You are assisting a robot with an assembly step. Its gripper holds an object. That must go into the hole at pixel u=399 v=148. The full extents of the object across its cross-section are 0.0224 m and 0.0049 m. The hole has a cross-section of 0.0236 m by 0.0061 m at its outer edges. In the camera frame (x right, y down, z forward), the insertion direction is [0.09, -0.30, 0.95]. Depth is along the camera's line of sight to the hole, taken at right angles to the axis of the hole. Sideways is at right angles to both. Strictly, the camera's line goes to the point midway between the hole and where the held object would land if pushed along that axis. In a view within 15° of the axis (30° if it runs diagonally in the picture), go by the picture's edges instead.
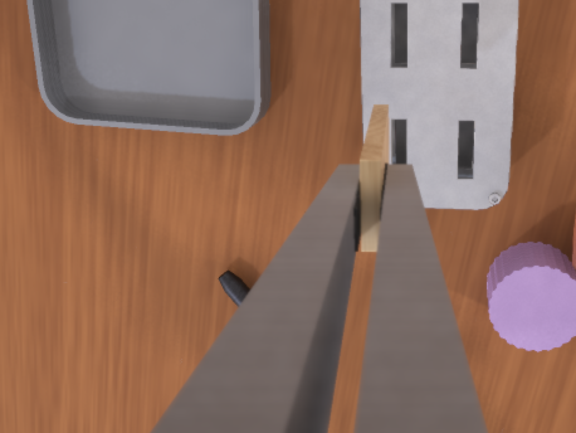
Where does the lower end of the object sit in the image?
(381, 138)
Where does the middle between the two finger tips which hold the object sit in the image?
(376, 180)
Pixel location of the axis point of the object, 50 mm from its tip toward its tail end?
(374, 188)
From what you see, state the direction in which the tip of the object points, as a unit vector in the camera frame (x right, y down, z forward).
[0.00, -0.30, 0.95]
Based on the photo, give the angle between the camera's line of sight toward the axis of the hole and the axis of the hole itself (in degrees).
17°
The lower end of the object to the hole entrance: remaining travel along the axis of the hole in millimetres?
37.9 mm
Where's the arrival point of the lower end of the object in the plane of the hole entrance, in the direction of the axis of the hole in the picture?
(394, 113)
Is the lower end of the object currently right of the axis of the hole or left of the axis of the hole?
Left
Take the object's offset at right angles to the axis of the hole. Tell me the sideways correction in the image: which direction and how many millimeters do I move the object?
Right, 7.4 mm
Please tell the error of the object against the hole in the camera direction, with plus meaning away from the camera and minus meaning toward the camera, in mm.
-12.1 mm
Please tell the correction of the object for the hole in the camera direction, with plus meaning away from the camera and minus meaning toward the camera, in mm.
+12.1 mm
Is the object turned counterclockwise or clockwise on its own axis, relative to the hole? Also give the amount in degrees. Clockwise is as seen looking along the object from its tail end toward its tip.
0°
